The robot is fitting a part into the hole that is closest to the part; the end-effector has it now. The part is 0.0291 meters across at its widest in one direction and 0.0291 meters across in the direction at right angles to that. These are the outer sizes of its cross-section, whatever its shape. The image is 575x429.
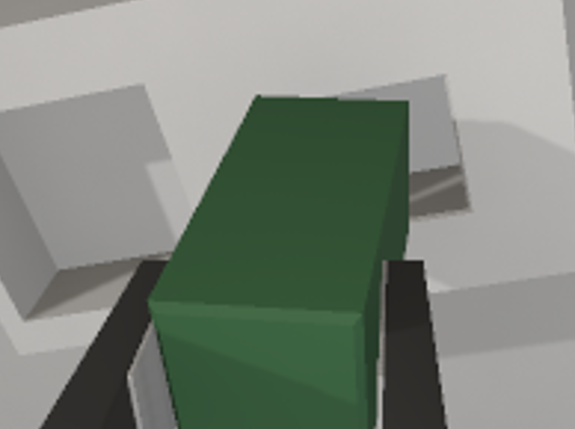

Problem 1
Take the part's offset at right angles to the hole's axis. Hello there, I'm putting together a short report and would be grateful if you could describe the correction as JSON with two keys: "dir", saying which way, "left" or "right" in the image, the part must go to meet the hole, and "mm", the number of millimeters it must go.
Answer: {"dir": "right", "mm": 9.8}

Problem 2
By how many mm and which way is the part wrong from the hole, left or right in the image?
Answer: 9.8 mm left

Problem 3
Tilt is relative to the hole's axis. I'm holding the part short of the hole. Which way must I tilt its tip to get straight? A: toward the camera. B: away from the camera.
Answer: B

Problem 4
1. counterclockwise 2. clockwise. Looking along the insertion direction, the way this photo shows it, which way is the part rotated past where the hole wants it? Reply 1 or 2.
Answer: 2

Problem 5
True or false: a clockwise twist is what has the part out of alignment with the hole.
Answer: True

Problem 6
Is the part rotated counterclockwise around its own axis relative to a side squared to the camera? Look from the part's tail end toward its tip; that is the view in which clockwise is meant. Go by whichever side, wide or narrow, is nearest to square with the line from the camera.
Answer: Yes

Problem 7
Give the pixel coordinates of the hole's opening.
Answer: (386, 159)

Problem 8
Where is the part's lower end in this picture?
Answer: (336, 163)

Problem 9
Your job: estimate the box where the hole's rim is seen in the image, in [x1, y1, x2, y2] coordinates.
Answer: [298, 78, 468, 231]

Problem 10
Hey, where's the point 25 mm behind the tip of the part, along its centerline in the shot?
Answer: (314, 232)

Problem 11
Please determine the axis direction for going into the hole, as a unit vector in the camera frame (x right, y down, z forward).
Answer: [0.04, -0.57, 0.82]

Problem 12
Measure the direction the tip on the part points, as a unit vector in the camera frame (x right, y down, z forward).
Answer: [0.10, -0.62, 0.78]

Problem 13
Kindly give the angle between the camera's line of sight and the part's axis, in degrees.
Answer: 31°

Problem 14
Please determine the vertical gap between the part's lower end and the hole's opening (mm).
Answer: 7.5 mm

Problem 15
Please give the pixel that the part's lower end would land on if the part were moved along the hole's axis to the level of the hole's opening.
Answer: (340, 147)
